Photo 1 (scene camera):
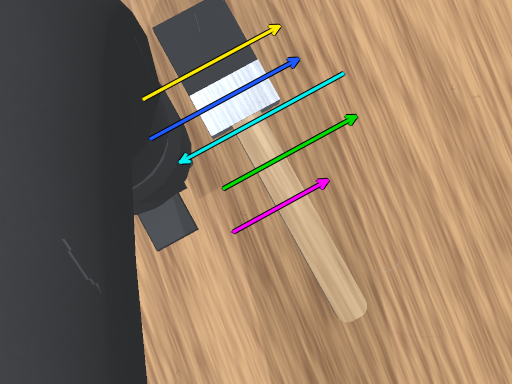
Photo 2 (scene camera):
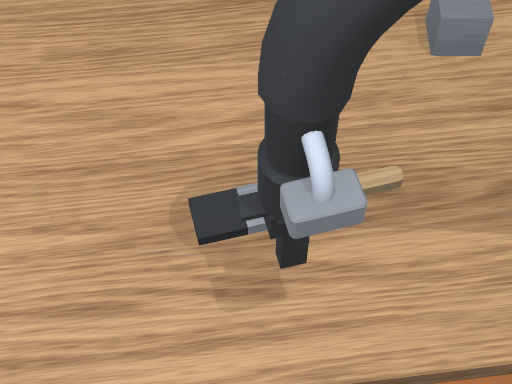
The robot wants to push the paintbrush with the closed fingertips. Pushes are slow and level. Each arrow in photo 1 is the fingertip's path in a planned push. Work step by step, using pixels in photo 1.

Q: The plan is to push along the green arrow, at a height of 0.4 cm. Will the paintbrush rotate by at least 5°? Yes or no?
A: Center of mass: [252, 131]
Path: [223, 188] to [355, 116]
Looking along the push, its line passes 2.1 cm right of the center of mass.
Pushing on the right turns it counterclockwise.
Answer: Yes
